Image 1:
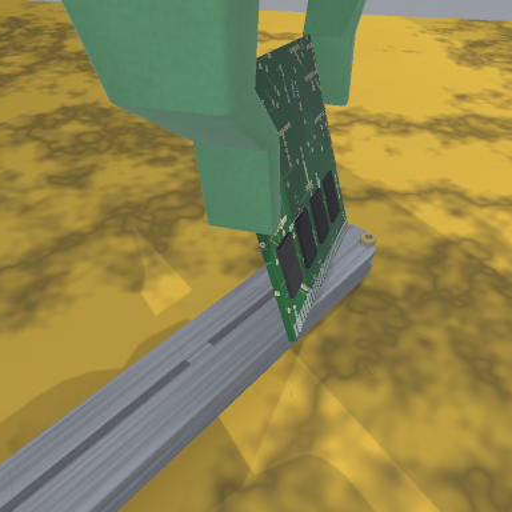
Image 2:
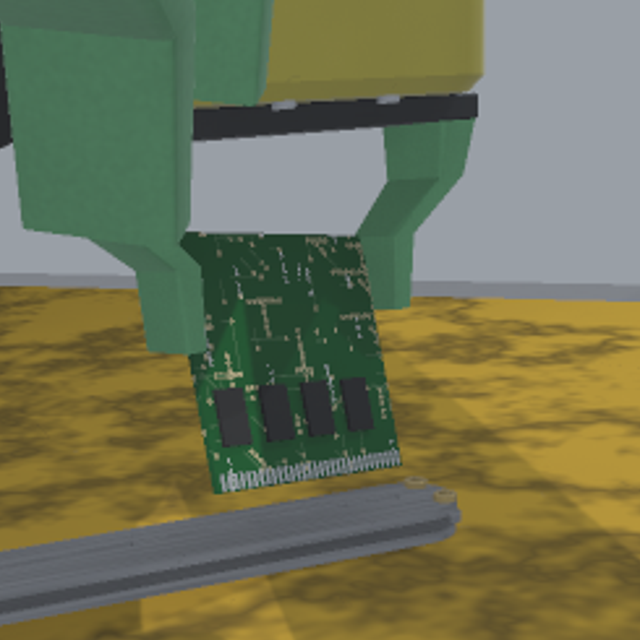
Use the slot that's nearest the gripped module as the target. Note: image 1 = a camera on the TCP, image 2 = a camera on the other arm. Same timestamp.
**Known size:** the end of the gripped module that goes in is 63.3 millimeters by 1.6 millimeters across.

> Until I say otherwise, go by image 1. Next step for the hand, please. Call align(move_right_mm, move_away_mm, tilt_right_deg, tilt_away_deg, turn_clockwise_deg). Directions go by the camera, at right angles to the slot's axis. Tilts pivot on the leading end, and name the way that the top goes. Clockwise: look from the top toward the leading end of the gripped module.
align(-13.1, 8.8, 17, -12, 21)
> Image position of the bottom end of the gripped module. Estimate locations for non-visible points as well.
(323, 275)
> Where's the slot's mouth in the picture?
(280, 287)
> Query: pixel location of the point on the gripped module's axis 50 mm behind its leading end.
(280, 91)
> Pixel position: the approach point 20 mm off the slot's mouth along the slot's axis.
(282, 236)
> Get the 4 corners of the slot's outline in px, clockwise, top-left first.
(207, 341), (332, 241), (337, 243), (213, 345)
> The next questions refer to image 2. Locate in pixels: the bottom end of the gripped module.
(313, 479)
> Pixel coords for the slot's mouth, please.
(285, 516)
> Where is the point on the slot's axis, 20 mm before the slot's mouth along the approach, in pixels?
(283, 438)
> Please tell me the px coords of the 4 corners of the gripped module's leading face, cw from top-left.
(217, 494), (222, 493), (399, 466), (394, 467)
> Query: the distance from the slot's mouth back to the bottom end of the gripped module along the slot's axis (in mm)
13.5 mm
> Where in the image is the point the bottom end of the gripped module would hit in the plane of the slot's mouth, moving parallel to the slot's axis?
(314, 533)
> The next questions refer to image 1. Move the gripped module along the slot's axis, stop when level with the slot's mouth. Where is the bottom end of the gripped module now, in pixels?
(319, 309)
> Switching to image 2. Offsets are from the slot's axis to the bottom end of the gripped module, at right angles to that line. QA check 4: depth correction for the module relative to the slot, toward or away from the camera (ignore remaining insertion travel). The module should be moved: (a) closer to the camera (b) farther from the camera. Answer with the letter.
b
